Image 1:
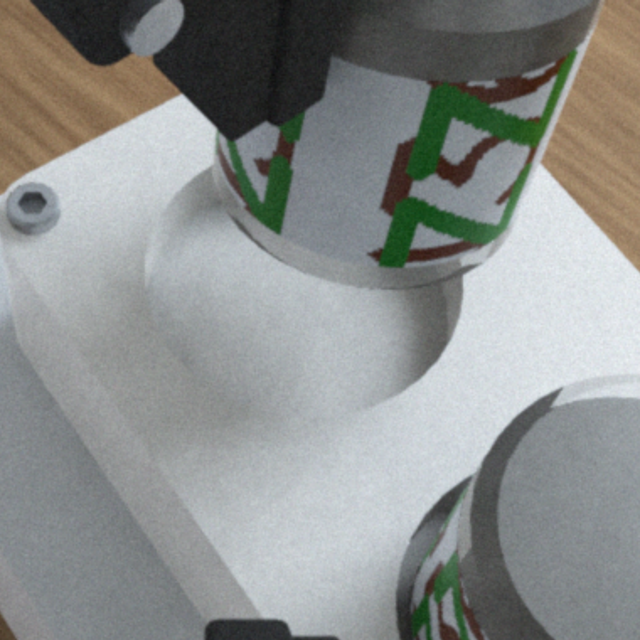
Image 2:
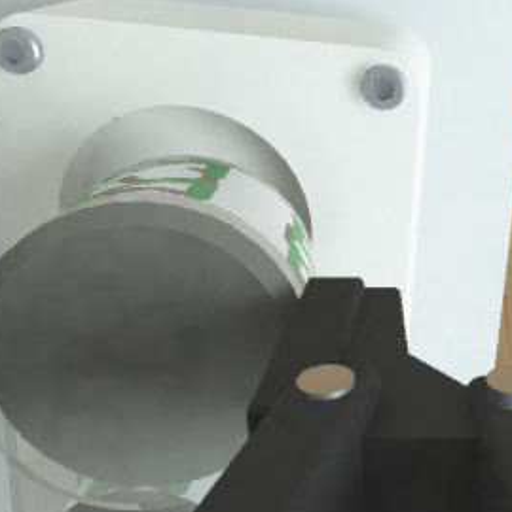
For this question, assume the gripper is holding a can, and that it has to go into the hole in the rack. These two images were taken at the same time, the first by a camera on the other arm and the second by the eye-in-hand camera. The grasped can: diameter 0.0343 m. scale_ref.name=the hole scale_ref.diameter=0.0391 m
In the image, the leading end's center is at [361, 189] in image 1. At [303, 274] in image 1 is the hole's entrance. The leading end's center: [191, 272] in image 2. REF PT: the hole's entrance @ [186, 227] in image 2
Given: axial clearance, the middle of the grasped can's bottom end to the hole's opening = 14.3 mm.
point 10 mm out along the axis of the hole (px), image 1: [313, 227]
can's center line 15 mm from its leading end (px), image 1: [390, 79]
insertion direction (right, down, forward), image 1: [0.01, 0.37, 0.93]
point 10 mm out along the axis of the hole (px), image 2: [164, 251]
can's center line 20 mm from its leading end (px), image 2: [166, 319]
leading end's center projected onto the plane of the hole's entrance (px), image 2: [220, 235]
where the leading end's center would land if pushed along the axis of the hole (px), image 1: [343, 259]

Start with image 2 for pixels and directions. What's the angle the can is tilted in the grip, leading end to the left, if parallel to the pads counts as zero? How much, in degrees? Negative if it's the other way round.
10

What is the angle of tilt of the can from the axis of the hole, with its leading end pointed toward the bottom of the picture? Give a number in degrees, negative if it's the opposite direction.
7

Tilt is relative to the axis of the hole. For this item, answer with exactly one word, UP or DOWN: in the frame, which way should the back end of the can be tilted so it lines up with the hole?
DOWN

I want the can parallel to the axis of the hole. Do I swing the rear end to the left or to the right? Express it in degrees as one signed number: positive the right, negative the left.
-10

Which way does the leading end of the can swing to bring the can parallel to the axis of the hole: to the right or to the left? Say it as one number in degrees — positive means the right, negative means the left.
10

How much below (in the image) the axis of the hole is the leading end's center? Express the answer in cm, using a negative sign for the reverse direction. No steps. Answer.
0.2

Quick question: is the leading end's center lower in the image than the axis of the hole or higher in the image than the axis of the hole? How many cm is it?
0.2 cm lower
